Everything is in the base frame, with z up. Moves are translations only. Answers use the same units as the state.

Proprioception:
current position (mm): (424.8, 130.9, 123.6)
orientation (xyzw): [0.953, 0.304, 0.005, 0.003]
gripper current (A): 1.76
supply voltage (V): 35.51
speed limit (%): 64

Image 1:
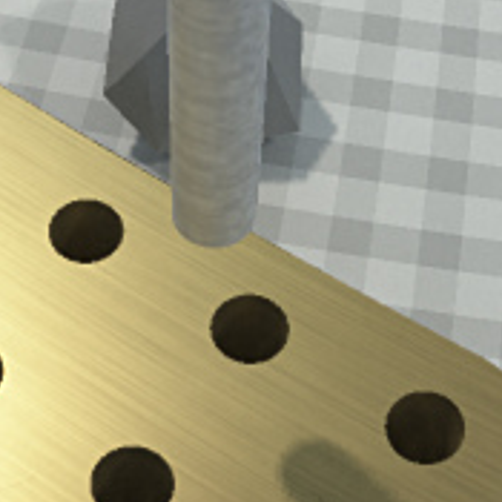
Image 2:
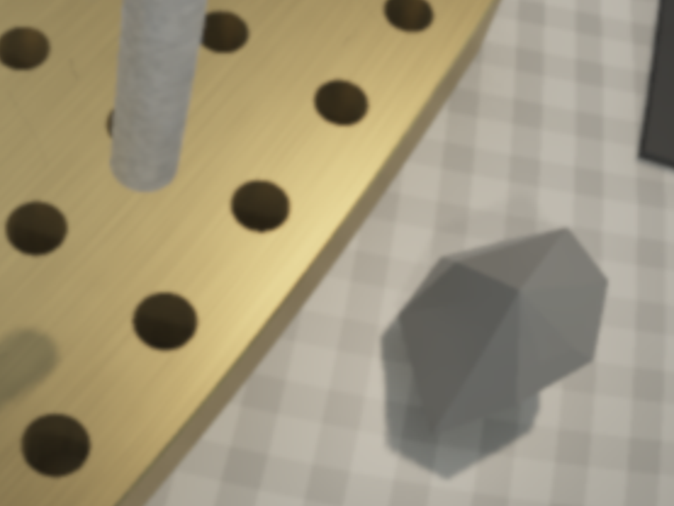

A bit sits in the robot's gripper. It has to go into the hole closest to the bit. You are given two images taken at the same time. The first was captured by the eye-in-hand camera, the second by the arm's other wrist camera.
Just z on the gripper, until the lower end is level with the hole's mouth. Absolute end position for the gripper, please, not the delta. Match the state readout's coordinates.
(424.8, 130.9, 90.5)
